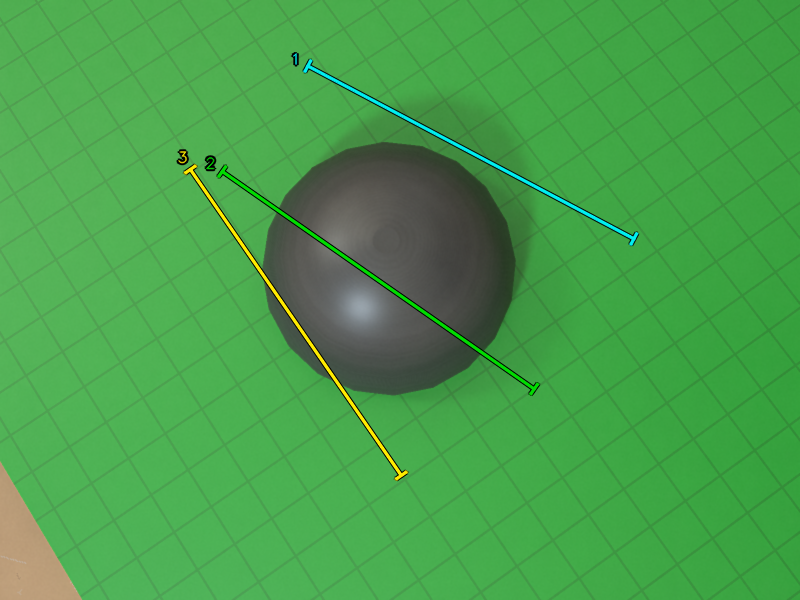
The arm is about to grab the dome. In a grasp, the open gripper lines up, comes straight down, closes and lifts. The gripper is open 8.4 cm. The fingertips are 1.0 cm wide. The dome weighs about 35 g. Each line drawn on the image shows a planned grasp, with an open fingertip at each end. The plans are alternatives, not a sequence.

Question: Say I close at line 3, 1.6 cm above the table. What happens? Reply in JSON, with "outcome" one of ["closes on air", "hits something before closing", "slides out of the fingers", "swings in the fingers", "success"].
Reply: {"outcome": "slides out of the fingers"}

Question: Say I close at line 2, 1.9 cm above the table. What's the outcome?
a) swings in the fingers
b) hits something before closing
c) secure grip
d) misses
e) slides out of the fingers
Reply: e
